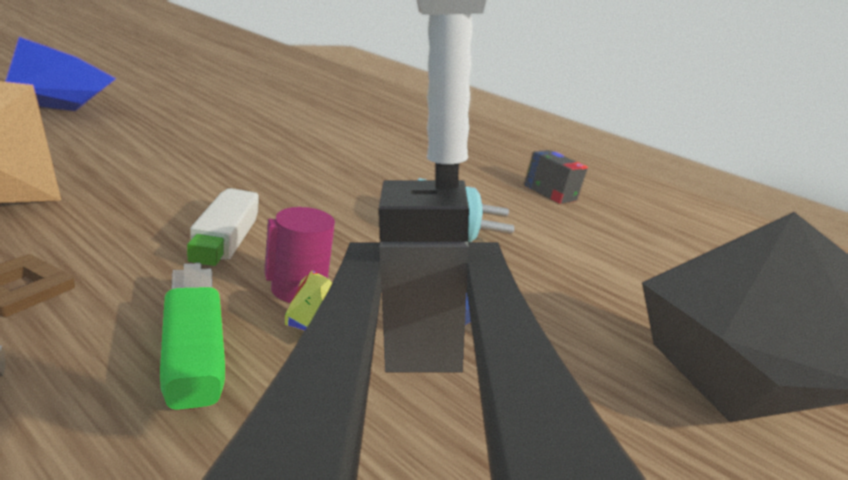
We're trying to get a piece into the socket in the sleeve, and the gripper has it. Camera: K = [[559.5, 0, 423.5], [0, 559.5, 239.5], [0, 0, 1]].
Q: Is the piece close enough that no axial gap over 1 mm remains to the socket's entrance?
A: Yes

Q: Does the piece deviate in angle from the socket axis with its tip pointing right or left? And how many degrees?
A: 0.0°

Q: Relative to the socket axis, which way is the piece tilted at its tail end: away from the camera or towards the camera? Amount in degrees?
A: 0.0°
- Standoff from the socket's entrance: 0.2 mm
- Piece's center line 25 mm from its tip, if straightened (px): (449,32)
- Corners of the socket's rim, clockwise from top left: (410,189), (437,189), (437,194), (410,194)

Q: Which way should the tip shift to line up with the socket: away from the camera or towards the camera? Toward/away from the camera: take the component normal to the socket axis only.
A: Towards

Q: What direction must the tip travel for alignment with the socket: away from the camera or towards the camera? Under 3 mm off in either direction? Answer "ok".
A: ok
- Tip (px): (446,186)
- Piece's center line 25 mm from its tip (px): (449,32)
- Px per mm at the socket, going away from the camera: 2.3
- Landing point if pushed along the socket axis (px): (446,187)
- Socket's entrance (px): (423,192)
